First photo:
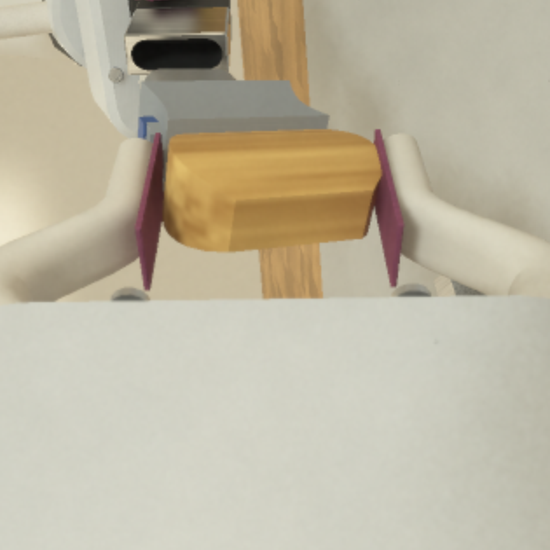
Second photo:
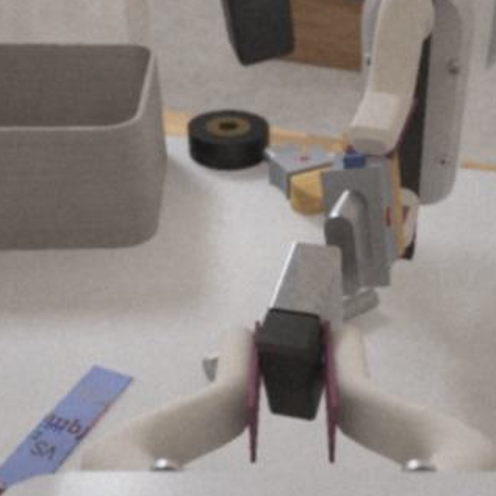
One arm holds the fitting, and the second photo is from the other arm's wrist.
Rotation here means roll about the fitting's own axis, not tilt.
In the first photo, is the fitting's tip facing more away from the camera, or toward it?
away
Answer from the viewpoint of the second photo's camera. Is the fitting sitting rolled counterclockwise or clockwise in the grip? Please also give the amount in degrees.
counterclockwise, 10°
